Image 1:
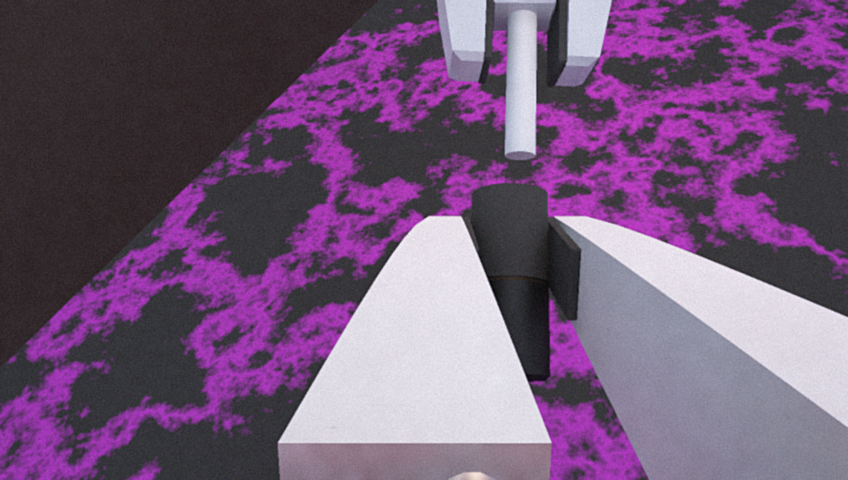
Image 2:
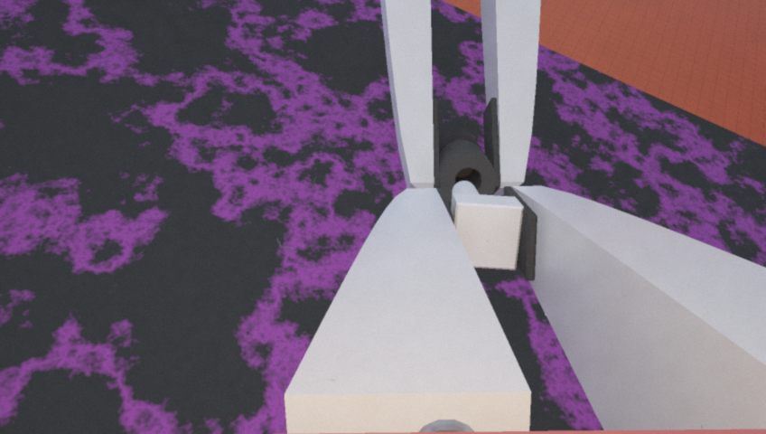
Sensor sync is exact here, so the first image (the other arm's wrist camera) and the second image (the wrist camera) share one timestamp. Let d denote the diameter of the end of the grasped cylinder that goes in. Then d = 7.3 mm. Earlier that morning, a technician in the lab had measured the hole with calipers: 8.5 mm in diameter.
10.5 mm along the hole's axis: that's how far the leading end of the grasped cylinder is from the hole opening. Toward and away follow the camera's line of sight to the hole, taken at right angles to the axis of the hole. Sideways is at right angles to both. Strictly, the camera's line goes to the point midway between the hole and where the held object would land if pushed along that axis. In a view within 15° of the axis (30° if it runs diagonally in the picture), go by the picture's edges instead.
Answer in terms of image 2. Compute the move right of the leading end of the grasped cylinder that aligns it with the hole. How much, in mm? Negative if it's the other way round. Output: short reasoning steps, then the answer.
Tip at (463, 192), hole at (468, 181)
Gap along the axis ≈ 10.5 mm
Pushed straight in, it lands at (460, 183)
Its miss has a component of 8.4 px left
Scale that way ≈ 3.14 px/mm
Offset = 8.4 / 3.14 = 2.7 mm
=> 2.7
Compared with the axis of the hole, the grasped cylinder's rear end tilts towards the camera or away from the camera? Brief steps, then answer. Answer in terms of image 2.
If it were straight, the grasped cylinder would be seen about 18° from end-on
It's seen about 14° from end-on
Its rear end leans 18 - 14 = 4° towards the camera, so its tip points away from the camera
=> Towards
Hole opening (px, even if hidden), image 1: (509, 195)
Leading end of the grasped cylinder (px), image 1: (520, 155)
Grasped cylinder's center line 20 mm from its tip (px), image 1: (521, 78)
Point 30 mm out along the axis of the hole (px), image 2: (481, 210)
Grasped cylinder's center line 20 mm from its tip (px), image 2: (471, 208)
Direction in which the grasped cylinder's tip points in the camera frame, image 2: [0.02, -0.26, 0.97]
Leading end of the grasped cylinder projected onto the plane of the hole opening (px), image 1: (520, 196)
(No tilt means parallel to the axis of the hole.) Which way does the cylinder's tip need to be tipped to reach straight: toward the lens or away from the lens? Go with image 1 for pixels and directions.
Toward the lens, by 4°.
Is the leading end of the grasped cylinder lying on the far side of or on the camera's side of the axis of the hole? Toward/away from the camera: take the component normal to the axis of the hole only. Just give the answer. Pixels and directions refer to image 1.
Far side
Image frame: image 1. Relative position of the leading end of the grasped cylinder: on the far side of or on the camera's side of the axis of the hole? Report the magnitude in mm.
1.0 mm to the far side
